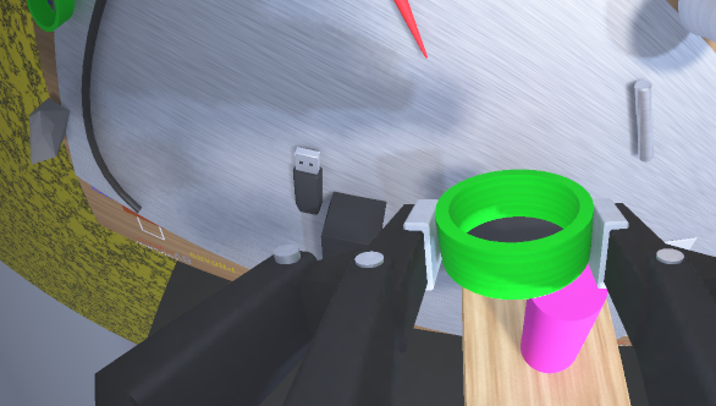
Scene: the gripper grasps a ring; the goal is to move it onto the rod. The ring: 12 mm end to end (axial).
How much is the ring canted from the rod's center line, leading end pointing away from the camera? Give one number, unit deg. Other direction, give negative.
-18
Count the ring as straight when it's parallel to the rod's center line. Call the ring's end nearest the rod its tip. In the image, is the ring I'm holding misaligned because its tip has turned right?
Yes
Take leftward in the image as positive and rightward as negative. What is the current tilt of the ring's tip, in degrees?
-7°
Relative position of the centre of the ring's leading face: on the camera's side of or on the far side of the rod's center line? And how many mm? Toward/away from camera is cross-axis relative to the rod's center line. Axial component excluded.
camera's side, 9.0 mm
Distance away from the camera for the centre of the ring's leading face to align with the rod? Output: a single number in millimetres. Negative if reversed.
+9.0
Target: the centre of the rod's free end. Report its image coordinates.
[568, 284]
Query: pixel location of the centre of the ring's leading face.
[515, 249]
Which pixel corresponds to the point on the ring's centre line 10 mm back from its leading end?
[514, 213]
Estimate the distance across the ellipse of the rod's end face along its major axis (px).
79 px
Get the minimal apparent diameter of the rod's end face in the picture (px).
68 px
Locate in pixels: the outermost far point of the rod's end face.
[573, 252]
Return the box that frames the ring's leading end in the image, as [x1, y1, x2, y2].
[441, 210, 590, 300]
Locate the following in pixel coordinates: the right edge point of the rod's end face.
[608, 290]
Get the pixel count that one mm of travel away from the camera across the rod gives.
2.8
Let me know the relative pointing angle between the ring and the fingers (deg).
80°
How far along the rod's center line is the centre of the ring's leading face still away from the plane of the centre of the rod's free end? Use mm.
28.7 mm
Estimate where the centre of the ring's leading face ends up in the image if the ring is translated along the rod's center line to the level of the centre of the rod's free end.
[512, 302]
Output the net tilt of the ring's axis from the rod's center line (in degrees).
19°
